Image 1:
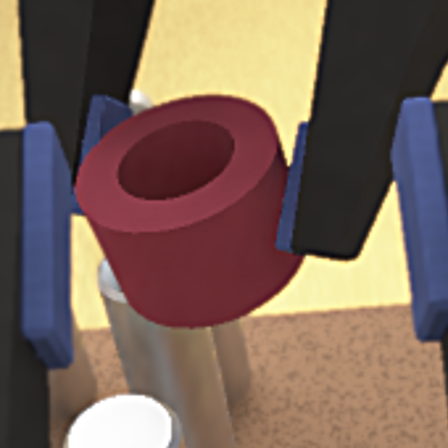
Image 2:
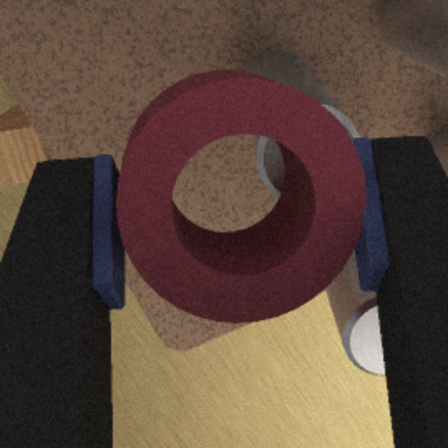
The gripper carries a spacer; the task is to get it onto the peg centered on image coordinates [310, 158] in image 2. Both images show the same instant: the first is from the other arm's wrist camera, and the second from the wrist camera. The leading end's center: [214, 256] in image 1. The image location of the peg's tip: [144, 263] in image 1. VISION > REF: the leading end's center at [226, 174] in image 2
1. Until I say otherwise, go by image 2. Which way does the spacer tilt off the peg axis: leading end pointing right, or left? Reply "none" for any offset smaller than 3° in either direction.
left

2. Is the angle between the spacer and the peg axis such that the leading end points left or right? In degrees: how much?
left, 7°

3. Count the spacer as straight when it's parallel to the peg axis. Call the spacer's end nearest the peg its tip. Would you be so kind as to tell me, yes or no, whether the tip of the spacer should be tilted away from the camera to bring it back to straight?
No

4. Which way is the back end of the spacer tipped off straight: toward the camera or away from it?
The back end is tipped toward the camera.

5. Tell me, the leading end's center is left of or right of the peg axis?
left
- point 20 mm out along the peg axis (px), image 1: [113, 143]
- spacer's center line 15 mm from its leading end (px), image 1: [180, 170]
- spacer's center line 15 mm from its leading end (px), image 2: [242, 202]
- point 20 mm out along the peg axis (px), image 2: [333, 210]
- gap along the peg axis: 3.1 mm
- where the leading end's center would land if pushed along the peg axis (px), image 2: [226, 167]
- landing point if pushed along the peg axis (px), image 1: [218, 274]
